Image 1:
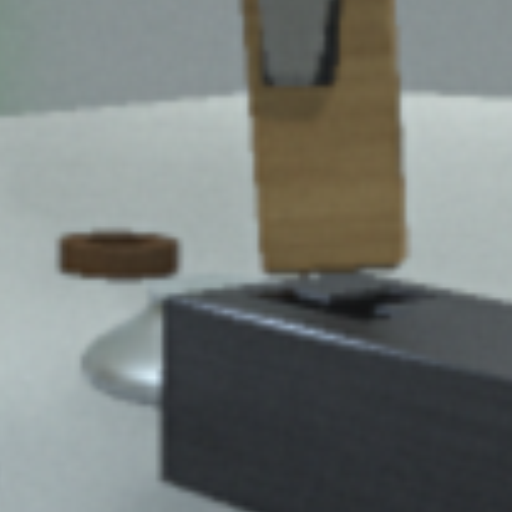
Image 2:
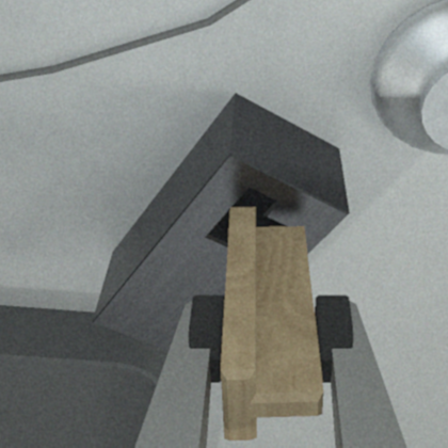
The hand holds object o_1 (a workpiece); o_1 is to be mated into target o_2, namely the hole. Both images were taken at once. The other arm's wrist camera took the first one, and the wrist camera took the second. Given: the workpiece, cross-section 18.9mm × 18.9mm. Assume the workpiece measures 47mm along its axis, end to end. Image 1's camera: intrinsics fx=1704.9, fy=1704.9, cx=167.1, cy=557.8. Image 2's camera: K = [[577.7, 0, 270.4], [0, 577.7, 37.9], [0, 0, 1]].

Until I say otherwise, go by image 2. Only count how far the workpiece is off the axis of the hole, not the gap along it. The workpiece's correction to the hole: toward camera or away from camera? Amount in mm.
Away from camera, 3.1 mm.

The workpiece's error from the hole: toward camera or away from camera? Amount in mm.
Toward camera, 3.1 mm.

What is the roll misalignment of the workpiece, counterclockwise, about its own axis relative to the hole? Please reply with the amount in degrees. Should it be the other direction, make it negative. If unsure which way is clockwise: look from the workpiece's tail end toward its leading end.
34

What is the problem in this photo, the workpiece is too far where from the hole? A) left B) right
B

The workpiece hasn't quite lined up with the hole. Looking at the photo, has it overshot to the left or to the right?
It has overshot to the right.

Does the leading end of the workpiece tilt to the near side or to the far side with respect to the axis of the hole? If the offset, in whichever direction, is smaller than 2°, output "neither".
far side

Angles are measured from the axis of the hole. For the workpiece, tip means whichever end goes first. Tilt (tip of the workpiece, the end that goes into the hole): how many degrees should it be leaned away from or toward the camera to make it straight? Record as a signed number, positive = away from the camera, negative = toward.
-7°

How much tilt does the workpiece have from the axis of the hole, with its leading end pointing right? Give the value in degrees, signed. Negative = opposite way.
-1

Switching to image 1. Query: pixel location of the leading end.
(344, 265)

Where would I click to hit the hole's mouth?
(361, 299)

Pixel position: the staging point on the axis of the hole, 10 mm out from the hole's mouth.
(366, 226)

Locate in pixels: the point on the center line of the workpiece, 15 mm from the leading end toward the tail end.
(337, 154)

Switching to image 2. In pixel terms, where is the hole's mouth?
(261, 229)

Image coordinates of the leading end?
(267, 233)

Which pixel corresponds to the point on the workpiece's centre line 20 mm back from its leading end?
(269, 294)

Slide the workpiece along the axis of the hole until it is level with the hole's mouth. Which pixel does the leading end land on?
(267, 221)

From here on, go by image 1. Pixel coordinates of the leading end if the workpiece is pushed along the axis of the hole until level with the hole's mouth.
(342, 295)

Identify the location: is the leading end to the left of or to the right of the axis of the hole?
left
